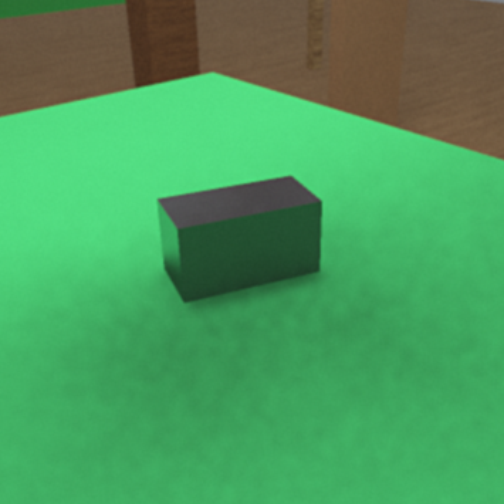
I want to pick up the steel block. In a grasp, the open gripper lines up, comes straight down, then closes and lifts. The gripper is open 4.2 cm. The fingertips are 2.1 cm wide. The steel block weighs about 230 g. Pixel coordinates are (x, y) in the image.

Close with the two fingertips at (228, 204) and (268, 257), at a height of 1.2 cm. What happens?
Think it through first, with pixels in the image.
Way in: clear.
The fingers overlap it by 1.4 cm from their tips.
Width at the pads: 2.3 cm
Once gripped, the pads press on it head-on.
Weight: about 230 g
Center of mass: (240, 236), 0.4 cm horizontally from the middle of where it's gripped
The pads can hold that.
Answer: It's held firmly, and lifts cleanly.
